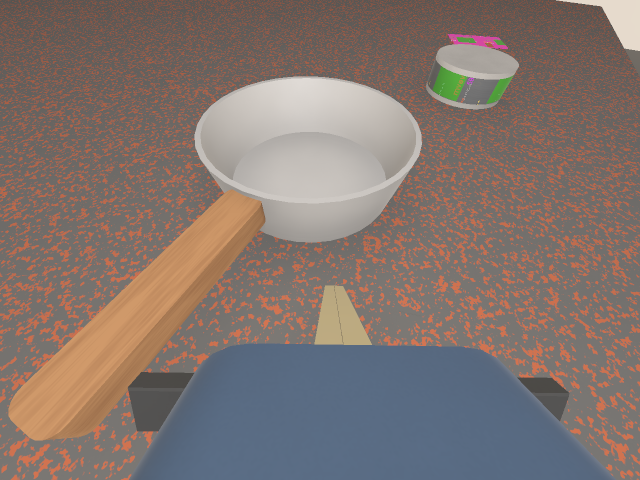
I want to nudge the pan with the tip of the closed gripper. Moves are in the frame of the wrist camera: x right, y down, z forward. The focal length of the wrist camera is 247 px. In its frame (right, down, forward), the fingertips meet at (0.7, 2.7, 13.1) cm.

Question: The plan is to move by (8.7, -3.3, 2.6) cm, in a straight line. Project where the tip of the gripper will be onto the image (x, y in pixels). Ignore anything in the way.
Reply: (467, 231)

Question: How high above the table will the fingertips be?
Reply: 1.3 cm

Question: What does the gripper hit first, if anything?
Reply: Nothing
